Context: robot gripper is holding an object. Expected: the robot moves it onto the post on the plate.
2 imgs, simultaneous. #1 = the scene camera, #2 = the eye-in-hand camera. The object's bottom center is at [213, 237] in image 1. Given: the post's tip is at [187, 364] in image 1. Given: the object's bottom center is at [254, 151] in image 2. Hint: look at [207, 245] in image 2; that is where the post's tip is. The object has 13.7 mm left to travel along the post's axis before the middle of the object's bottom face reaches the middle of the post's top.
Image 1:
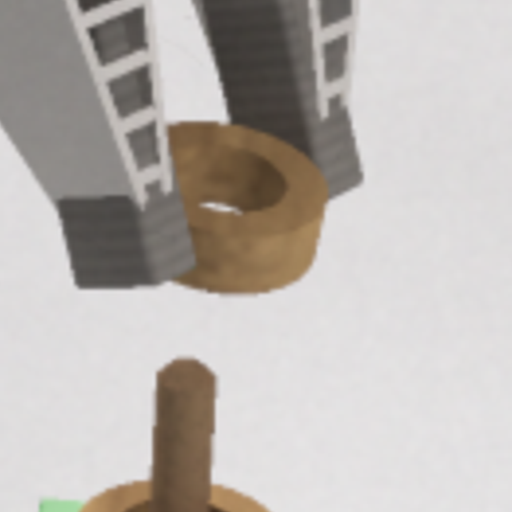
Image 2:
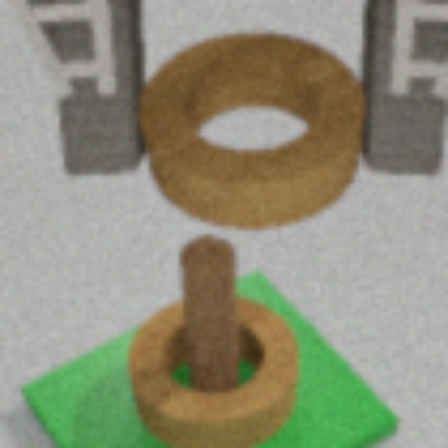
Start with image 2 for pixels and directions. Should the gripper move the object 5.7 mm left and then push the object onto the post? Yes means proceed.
No. Swing the object's back end 2° right and 10° away from the camera, pivoting on its bottom. Then make that move, and guide it straight on.
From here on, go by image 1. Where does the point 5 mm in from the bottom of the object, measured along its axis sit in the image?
[220, 200]
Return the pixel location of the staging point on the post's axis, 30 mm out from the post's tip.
[200, 124]
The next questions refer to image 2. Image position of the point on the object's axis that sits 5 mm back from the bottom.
[252, 121]
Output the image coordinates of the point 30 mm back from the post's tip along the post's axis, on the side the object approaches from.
[197, 39]
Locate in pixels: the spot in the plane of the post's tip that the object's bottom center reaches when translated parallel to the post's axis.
[254, 237]
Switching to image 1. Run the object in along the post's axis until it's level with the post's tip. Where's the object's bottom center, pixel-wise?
[207, 344]
